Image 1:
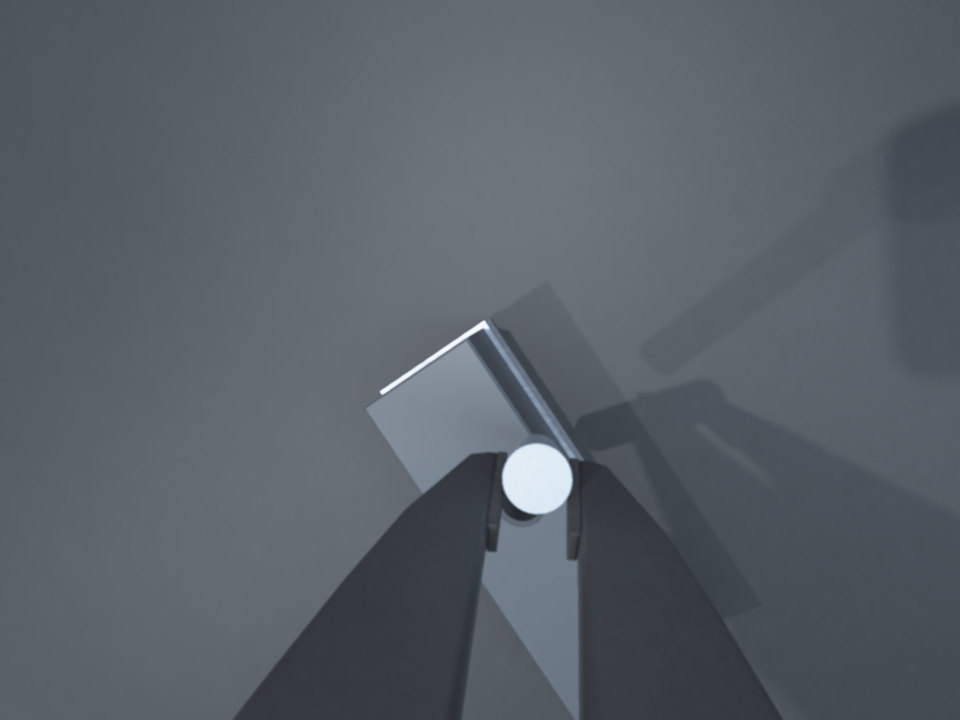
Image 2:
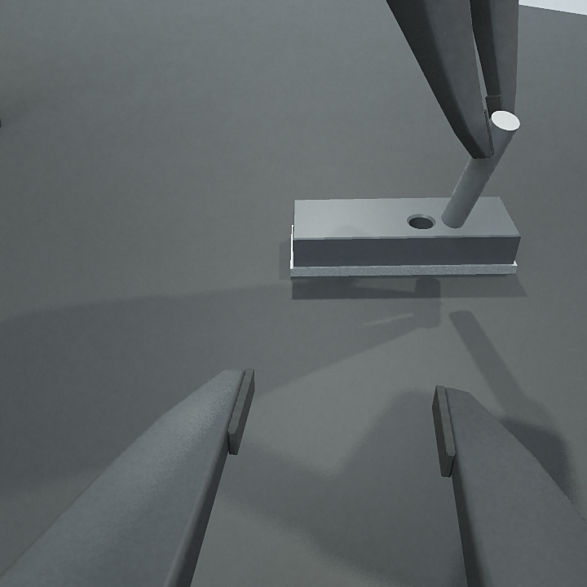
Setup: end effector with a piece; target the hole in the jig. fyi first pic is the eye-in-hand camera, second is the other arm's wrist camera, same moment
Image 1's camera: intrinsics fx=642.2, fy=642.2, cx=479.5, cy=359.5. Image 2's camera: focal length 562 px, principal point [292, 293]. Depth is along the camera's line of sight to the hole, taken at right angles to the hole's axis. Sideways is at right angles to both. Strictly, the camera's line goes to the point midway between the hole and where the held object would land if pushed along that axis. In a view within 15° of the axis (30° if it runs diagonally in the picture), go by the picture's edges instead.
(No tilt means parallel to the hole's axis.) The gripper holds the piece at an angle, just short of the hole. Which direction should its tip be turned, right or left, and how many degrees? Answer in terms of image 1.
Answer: Right, 2 degrees
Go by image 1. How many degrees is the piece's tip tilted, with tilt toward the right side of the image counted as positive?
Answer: -2°
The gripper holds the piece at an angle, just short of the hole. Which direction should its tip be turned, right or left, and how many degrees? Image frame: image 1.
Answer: Right, 2 degrees
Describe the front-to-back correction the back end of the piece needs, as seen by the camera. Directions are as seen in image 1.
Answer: Leaning away from the camera
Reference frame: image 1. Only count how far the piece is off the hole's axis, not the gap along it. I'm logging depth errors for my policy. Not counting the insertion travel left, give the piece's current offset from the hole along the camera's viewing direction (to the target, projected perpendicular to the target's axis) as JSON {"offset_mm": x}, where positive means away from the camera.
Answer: {"offset_mm": -15.1}
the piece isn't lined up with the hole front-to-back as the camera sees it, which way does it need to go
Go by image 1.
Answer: back, away from the camera
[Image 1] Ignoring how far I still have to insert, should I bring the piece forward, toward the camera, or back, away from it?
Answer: I should bring it back.
